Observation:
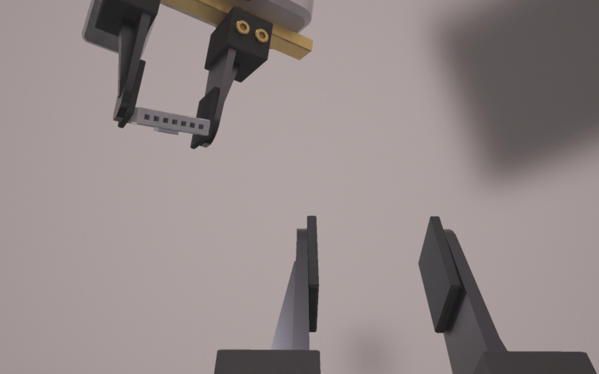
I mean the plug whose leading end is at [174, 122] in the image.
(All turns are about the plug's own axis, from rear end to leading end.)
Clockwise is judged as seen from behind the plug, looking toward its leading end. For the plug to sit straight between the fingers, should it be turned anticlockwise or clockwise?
Anticlockwise

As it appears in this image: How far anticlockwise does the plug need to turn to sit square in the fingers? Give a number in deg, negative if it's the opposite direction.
-7

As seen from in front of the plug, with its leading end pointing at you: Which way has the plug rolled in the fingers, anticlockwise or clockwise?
Anticlockwise

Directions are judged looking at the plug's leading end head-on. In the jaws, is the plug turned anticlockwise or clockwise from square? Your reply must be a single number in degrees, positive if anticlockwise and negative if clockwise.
+7
